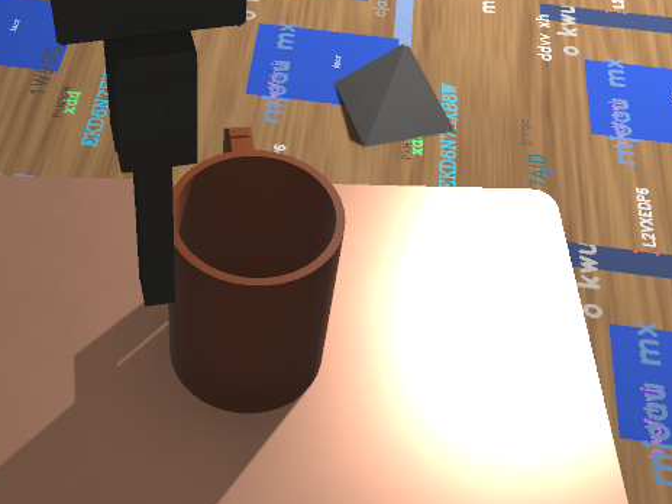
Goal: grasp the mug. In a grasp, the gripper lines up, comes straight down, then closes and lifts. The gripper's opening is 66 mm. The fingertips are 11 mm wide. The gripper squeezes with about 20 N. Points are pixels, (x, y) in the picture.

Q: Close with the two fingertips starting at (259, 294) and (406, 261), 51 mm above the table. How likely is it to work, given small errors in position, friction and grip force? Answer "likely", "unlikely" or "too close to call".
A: likely
